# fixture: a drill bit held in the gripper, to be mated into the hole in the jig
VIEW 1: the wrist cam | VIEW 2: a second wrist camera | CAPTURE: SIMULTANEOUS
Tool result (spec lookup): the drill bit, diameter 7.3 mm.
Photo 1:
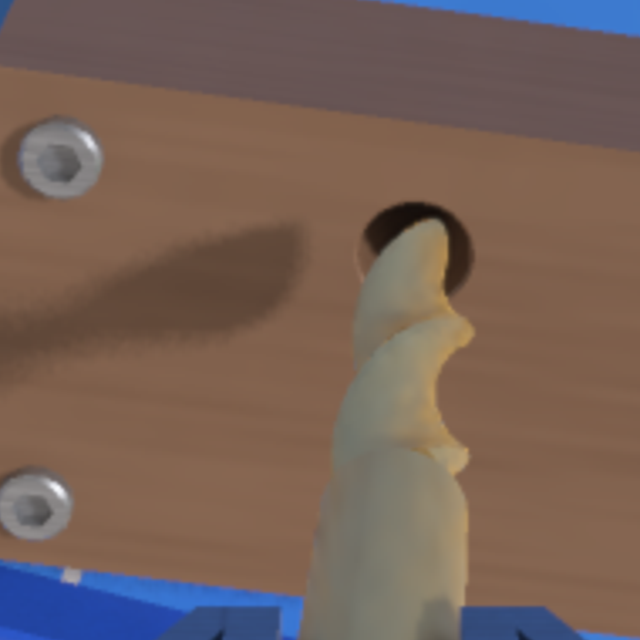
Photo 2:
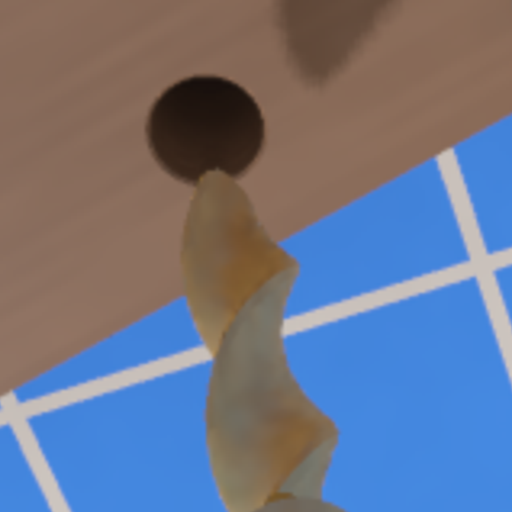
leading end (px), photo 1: (418, 270)
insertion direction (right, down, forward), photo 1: [0.02, -0.47, 0.88]
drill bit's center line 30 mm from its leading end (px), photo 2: (282, 486)
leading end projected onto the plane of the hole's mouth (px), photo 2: (230, 163)
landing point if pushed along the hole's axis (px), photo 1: (418, 217)
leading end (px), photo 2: (230, 216)
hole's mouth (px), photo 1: (414, 255)
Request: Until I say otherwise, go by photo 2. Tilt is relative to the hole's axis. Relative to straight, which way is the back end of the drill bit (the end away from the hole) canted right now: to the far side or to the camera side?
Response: Far side
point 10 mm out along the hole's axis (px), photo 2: (205, 194)
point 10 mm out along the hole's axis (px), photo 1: (414, 321)
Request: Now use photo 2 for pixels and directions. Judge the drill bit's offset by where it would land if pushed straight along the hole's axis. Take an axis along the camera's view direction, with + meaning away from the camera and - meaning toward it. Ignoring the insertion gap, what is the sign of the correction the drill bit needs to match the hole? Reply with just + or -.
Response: -
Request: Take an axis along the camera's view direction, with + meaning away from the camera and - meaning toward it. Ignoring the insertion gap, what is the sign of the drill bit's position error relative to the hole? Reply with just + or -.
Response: +
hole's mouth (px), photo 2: (206, 131)
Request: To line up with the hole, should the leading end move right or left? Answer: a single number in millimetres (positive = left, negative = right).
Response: 1.6
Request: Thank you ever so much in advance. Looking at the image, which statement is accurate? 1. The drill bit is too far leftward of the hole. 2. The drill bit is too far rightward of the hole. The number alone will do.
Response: 2
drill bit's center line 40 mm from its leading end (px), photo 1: (390, 551)
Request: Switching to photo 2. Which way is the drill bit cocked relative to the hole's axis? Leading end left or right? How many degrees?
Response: left, 5.2°
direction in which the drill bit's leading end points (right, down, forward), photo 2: [-0.13, -0.58, 0.80]
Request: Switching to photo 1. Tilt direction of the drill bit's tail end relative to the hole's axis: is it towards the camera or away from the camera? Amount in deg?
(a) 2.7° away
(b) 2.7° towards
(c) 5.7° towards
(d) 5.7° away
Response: c
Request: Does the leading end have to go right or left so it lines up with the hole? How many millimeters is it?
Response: left, 0.3 mm
